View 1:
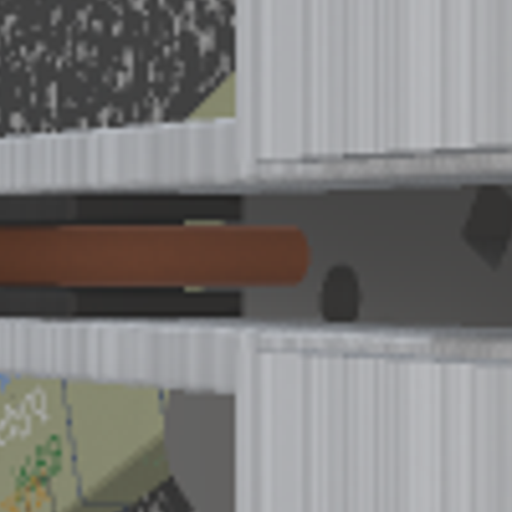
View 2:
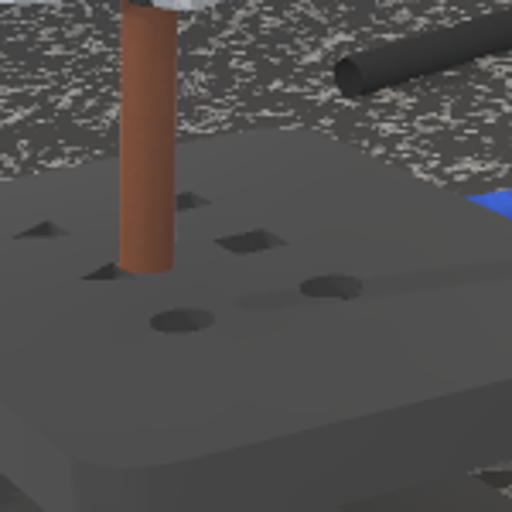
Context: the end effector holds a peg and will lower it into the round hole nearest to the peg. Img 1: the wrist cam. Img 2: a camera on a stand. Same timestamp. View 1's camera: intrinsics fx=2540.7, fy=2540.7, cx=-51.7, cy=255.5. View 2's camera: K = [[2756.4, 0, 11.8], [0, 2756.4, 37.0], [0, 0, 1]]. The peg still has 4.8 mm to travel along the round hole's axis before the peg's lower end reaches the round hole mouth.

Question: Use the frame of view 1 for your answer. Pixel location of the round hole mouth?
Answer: (339, 299)

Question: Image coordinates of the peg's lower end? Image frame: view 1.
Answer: (291, 255)

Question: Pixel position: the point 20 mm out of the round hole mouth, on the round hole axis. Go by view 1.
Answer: (125, 287)

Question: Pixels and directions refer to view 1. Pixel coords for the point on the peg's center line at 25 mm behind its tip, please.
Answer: (27, 255)

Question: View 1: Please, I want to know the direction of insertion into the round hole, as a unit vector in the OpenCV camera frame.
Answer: [0.92, 0.05, 0.39]

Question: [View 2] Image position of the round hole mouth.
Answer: (182, 320)

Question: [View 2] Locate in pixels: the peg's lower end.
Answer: (146, 265)

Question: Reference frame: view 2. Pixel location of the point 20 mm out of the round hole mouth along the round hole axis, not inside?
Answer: (165, 103)

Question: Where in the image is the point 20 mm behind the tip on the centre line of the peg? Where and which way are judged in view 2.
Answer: (149, 44)

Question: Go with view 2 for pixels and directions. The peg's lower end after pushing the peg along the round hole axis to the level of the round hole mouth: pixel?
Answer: (150, 315)

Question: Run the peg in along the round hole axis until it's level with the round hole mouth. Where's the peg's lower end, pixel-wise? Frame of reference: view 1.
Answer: (341, 259)

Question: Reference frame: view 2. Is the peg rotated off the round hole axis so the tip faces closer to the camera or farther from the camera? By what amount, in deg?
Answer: closer, 2 degrees

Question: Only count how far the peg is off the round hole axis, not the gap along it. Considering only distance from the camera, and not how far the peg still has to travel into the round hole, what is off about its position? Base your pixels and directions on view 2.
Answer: It is too far from the camera

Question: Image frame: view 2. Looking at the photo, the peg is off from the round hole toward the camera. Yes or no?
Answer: No

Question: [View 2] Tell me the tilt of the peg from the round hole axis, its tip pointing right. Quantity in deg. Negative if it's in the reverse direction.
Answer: -5

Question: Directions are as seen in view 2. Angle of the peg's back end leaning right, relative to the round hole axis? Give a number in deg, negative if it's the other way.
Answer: 5

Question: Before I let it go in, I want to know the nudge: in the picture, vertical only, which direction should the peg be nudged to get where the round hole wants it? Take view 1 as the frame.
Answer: Down

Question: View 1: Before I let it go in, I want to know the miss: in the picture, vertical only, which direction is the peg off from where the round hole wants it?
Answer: Up

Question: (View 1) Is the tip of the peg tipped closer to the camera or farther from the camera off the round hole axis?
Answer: farther

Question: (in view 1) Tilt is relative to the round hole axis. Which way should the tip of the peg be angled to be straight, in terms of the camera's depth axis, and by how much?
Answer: Toward the camera, 5°
